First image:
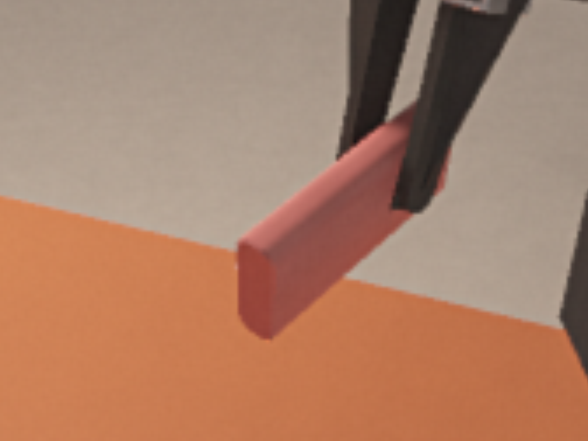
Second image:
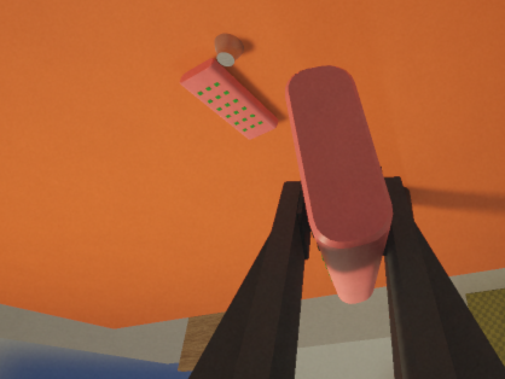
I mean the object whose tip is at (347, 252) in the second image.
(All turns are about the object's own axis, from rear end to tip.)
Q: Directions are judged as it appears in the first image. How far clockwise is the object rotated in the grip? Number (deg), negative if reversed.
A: 10.8
